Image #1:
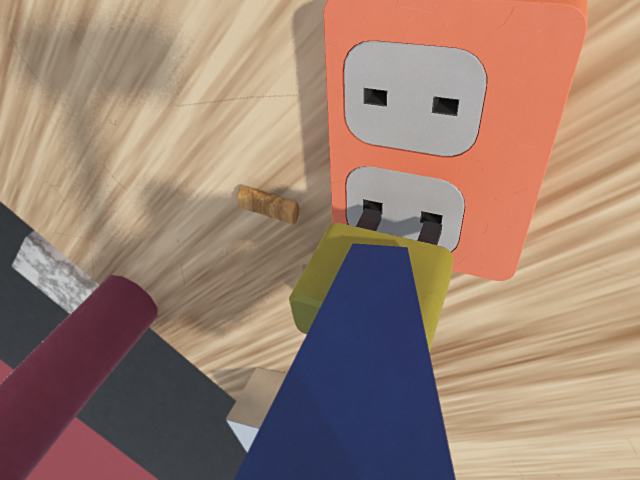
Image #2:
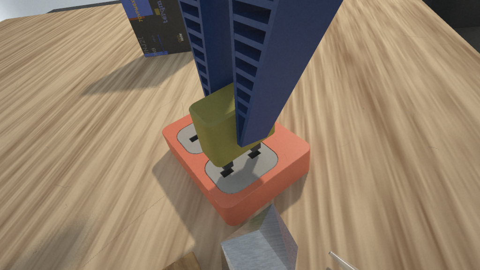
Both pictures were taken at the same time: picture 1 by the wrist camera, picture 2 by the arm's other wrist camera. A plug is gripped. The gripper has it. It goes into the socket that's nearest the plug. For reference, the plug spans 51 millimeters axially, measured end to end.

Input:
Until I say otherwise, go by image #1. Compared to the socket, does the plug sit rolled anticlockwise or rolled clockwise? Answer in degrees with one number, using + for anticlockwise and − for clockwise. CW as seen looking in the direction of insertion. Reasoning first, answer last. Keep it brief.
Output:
Across its tip, its midline runs from (365, 211) to (442, 227)
Matched to the socket, that would run from (365, 211) to (442, 227)
So it's rolled about 0°
Answer: 0

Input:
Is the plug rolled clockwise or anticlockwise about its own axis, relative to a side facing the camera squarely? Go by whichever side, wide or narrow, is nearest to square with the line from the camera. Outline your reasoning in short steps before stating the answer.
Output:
Across its tip, its midline runs from (365, 211) to (442, 227)
Square to the camera, that would run from (366, 204) to (440, 234)
So it's rolled about 14° anticlockwise
Answer: Anticlockwise

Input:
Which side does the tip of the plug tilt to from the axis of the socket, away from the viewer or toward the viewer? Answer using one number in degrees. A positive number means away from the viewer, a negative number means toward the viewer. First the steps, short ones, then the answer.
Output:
If it were straight, the plug would be seen about 40° from end-on
It's seen about 46° from end-on
Its back end leans 46 - 40 = 6° away from the viewer, so its tip points toward the viewer
Answer: -6

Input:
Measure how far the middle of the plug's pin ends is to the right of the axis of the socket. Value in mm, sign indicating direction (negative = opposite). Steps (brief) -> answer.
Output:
Tip at (402, 219), socket at (401, 212)
Gap along the axis ≈ 3.6 mm
Pushed straight in, it lands at (405, 213)
Its miss has a component of 4.1 px to the right
Scale that way ≈ 2.76 px/mm
Offset = 4.1 / 2.76 = 1.5 mm
Answer: 1.5
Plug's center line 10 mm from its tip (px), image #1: (394, 238)
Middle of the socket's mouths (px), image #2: (240, 162)
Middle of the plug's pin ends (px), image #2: (241, 157)
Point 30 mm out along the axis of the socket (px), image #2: (232, 128)
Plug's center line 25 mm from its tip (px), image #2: (237, 131)
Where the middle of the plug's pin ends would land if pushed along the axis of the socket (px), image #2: (242, 161)

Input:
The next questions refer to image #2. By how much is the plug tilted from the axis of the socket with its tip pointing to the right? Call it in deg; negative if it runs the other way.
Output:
-2

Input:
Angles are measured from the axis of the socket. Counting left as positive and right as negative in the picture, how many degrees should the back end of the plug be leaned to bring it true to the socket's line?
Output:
2°

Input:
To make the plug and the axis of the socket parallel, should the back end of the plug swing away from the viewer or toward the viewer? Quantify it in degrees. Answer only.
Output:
6° away

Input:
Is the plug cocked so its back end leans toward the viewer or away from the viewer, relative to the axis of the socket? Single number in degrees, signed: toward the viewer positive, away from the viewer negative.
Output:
6
